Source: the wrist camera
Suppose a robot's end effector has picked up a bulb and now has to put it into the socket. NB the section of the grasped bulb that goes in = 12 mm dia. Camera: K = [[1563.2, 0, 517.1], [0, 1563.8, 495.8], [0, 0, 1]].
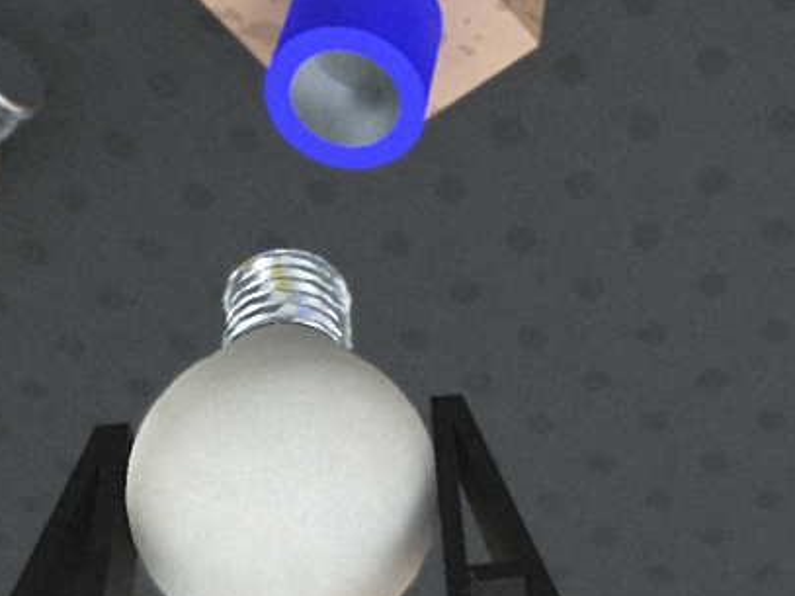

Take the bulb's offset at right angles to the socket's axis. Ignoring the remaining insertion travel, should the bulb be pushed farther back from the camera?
Yes.
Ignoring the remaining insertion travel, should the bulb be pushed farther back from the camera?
Yes.
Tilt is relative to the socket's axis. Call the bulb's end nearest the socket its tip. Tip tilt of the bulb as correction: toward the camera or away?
As correction, the tip should be tilted 5° toward the camera.
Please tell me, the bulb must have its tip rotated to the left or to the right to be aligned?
To the right.
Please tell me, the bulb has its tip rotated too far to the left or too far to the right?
Too far to the left.
